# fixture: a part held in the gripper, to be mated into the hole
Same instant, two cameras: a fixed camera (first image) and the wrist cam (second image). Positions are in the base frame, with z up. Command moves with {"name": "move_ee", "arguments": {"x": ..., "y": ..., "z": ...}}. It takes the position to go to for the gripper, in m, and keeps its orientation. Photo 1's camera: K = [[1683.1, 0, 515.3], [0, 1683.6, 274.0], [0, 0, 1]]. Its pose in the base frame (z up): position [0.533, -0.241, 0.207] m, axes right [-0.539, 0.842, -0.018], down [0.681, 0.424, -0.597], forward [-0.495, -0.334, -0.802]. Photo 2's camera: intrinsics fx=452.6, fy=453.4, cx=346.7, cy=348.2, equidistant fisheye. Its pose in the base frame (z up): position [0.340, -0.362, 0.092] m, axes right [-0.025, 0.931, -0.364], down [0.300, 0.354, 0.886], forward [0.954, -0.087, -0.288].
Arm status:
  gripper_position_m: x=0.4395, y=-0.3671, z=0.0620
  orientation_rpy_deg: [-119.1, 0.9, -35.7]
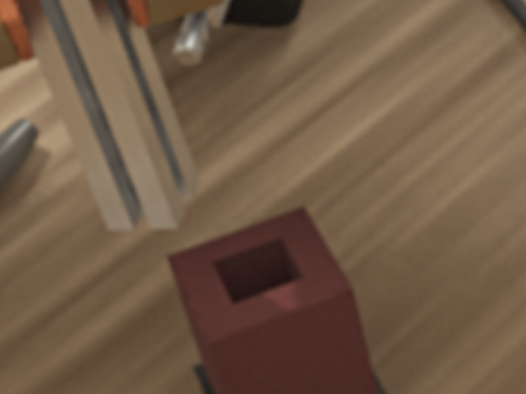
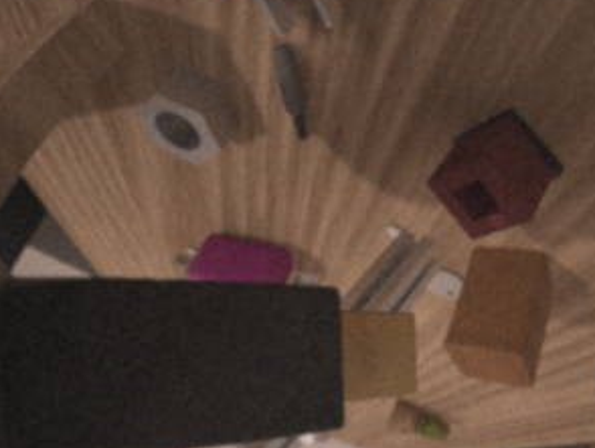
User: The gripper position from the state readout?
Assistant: x=0.4395, y=-0.3671, z=0.0620
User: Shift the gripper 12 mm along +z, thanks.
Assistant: {"name": "move_ee", "arguments": {"x": 0.4395, "y": -0.3671, "z": 0.0740}}
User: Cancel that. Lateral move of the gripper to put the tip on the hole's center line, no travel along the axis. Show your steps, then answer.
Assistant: Now at x=0.4395, y=-0.3671, z=0.0620
Move by x=-0.0091, y=0.0061, z=0.0001
x: 0.4395 - 0.0091 = 0.4304
y: -0.3671 + 0.0061 = -0.3610
z: 0.0620 + 0.0001 = 0.0621
Answer: {"name": "move_ee", "arguments": {"x": 0.4304, "y": -0.3610, "z": 0.0621}}
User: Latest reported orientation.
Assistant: [-119.1, 0.9, -35.7]
